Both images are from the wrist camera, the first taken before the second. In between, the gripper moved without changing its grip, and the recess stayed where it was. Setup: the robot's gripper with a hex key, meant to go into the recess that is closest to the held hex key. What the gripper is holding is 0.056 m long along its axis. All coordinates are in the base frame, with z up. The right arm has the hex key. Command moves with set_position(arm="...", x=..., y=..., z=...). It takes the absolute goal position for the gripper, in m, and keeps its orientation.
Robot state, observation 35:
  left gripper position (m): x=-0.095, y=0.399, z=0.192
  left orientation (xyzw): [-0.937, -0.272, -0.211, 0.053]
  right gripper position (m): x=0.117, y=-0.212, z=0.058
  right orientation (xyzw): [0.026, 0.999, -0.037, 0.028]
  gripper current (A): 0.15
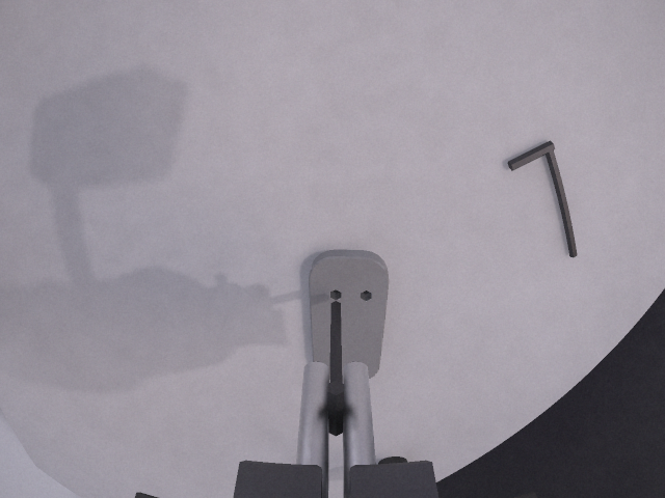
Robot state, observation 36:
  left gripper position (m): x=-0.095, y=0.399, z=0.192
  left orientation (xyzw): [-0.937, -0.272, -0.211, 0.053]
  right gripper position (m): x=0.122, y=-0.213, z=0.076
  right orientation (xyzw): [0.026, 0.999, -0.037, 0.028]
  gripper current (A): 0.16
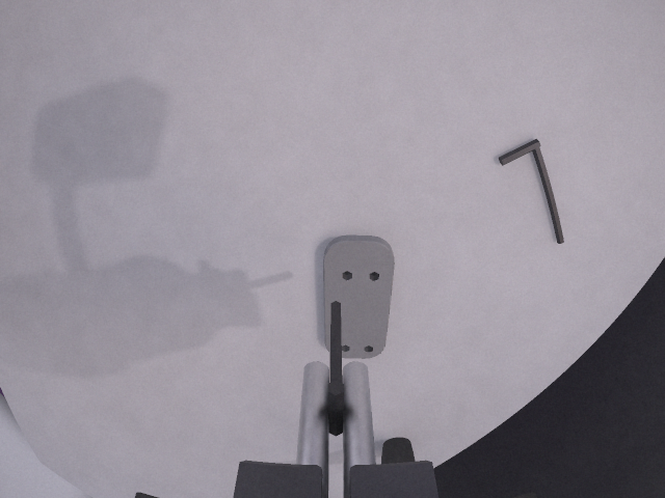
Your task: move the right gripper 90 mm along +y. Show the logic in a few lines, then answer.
Now at x=0.122, y=-0.213, z=0.076
Move by x=0.000, y=0.090, z=0.000
x: 0.122 + 0.000 = 0.122
y: -0.213 + 0.090 = -0.123
z: 0.076 + 0.000 = 0.076
So: set_position(arm="right", x=0.122, y=-0.123, z=0.076)
